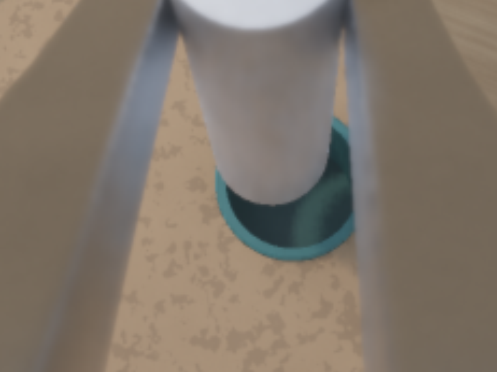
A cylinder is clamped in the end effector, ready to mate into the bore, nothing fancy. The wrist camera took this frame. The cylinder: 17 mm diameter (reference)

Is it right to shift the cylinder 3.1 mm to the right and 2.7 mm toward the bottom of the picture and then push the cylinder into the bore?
Yes. It's already straight, so go ahead.
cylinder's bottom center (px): [271, 146]
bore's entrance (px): [292, 179]
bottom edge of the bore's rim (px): [293, 248]
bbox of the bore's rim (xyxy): [225, 113, 359, 248]
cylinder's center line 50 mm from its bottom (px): [263, 42]
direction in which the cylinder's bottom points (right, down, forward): [0.03, 0.42, 0.91]
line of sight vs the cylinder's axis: 13 degrees
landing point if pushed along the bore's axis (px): [272, 161]
